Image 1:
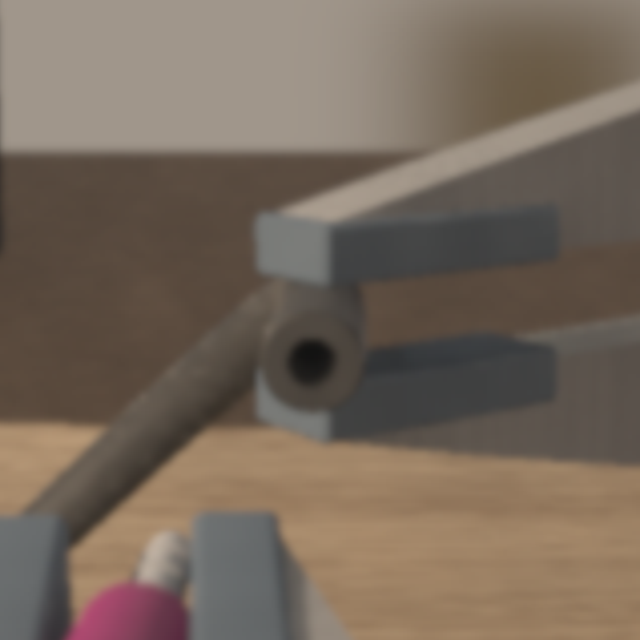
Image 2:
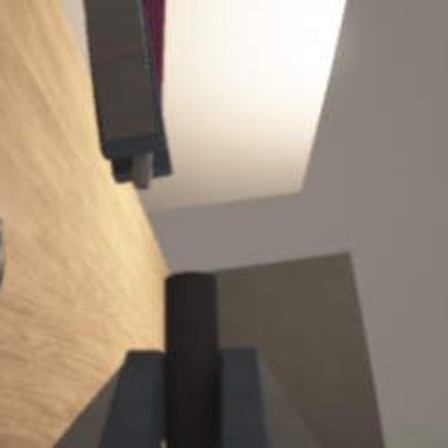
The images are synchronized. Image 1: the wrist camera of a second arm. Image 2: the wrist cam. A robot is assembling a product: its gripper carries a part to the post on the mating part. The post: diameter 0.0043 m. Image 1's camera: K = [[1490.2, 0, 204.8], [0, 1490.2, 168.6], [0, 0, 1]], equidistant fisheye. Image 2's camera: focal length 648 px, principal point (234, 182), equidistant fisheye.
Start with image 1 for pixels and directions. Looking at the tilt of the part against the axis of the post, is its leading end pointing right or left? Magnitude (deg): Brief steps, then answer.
Leading end at (312, 363)
20 mm back along its center line: (319, 323)
If it were straight, that would be at (319, 323)
The difference has a component of 0.0 px left
At about 9.75 px/mm, that's 0.0 / 9.75 = 0.0 mm
Its back end leans asin(0.0 / 20) = 0° that way
Final answer: 0 deg
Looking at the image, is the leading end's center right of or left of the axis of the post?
Right
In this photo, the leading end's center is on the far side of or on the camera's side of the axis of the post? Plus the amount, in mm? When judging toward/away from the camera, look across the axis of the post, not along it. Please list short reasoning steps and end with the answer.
Image 1: leading end at (312, 363), post at (172, 551)
Image 2: leading end at (191, 278), post at (141, 186)
Let g be the gap along the axis, d the offset away from image 1's camera, and s the offset to the right in image 1
s ≈ 6.6 mm
In image 1 it looks 20.1 mm out along the axis: 0.35 g - 0.93 d + 0.08 s = 20.1
In image 2 it looks 15.5 mm out along the axis: 0.91 g + 0.17 d - 0.37 s = 15.5
Solving: g = 22.1 mm, d = -12.7 mm
Final answer: Camera's side, 12.7 mm
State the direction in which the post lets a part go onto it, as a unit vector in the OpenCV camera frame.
[-0.11, 0.08, -0.99]
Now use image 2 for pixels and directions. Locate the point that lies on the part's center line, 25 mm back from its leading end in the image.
(193, 425)
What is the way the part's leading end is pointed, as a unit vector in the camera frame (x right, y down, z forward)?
[-0.03, -0.91, 0.41]
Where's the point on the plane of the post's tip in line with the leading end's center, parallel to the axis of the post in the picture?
(190, 163)
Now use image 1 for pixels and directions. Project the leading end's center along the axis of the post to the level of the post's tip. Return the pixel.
(301, 423)
